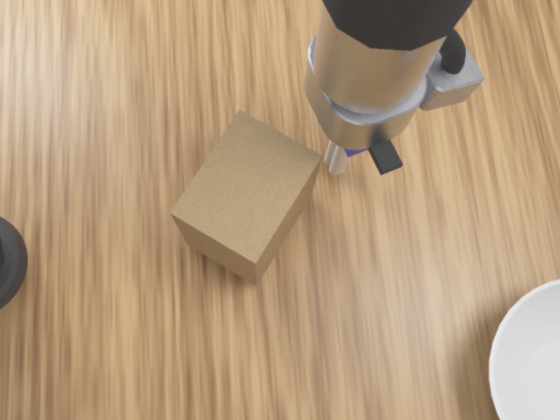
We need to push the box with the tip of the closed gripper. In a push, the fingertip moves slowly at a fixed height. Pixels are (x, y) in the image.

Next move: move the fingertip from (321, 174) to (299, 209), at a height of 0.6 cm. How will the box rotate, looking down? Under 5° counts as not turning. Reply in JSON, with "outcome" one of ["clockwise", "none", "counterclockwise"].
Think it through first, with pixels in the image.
In the image, it goes mostly down.
The center of mass is at (248, 204). Projected to the push's height, it's at (249, 218).
The push's line passes right of the center of mass.
Pushing down, right of the center of mass, turns it clockwise.
Answer: {"outcome": "clockwise"}
